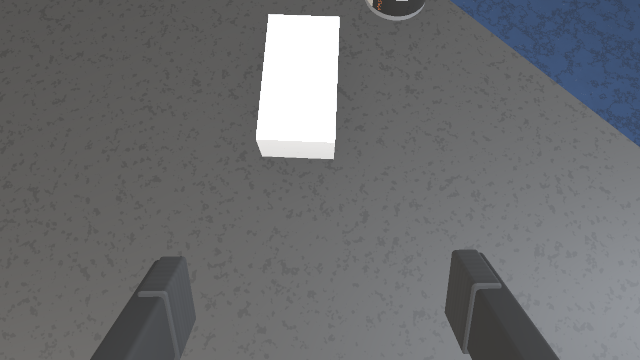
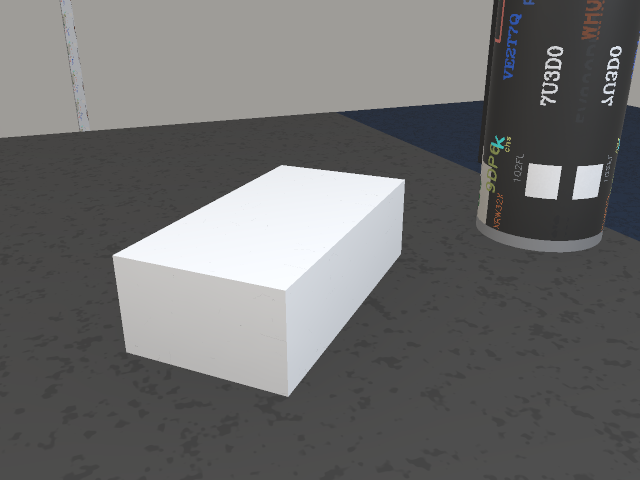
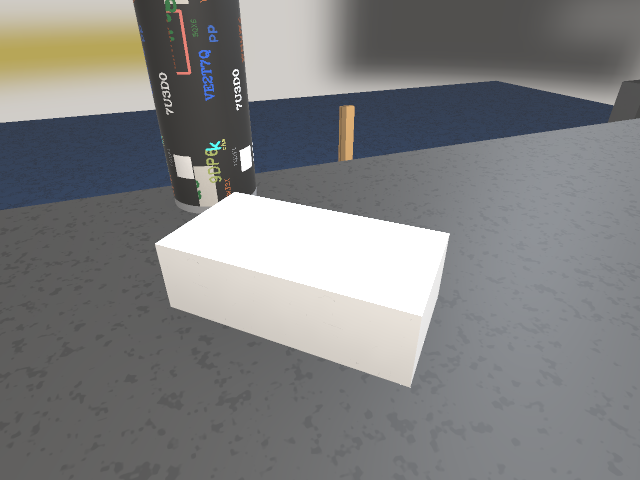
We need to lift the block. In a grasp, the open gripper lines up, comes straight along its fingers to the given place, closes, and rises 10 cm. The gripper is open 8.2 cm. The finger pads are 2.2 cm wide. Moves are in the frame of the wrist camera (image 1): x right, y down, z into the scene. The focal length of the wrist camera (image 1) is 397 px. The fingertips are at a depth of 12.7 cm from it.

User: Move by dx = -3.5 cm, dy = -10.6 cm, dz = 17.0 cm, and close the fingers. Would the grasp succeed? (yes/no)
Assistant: no

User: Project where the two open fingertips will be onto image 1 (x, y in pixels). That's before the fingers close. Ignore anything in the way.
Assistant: (218, 84) and (327, 82)

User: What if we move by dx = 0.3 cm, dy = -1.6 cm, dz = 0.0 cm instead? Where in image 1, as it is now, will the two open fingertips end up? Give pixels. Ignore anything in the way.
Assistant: (202, 238) and (458, 232)

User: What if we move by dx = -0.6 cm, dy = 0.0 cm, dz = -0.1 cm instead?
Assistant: (171, 290) and (428, 283)

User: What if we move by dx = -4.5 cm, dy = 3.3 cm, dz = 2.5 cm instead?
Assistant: (95, 356) and (309, 351)

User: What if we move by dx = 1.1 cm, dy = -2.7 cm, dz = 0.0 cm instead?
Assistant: (227, 204) and (483, 198)
